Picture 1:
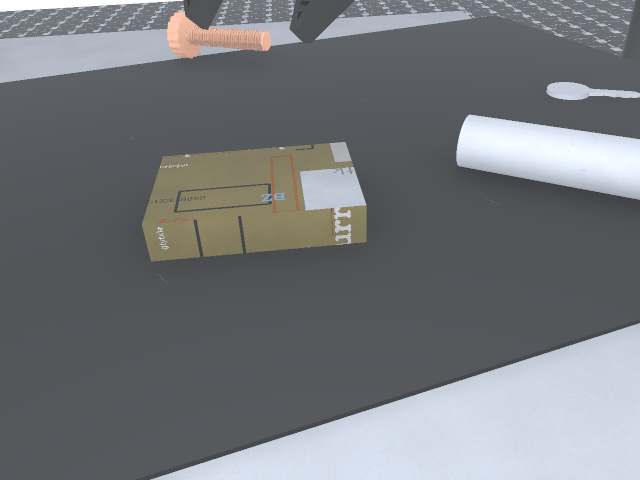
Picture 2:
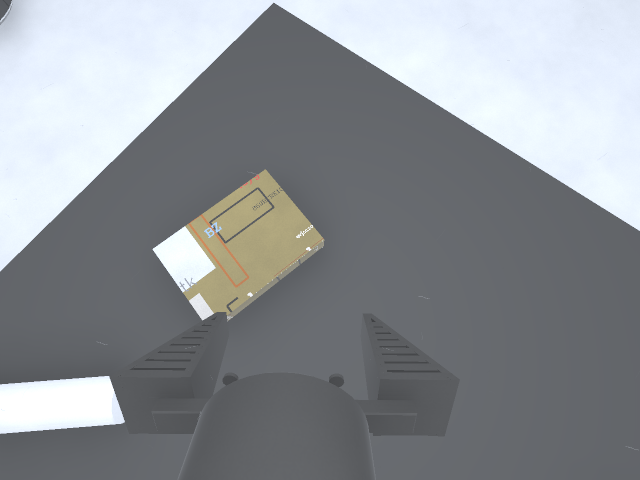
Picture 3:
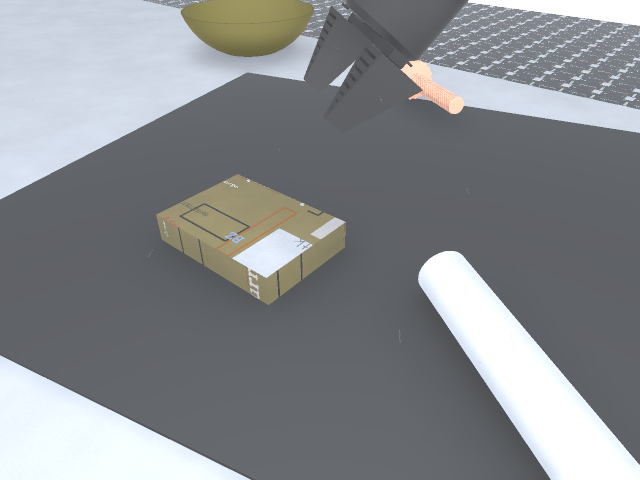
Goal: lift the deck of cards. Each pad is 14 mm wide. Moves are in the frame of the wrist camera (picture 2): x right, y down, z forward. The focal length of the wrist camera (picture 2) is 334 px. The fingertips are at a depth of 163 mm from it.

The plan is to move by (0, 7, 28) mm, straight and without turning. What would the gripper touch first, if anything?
Nothing

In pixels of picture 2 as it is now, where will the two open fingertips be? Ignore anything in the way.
(240, 324) and (354, 325)

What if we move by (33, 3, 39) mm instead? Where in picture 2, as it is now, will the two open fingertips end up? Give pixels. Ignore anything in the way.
(300, 312) and (408, 313)

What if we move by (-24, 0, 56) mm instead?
(214, 302) and (314, 303)

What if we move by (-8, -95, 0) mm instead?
(210, 128) and (344, 130)

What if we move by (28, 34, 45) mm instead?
(293, 359) and (398, 360)
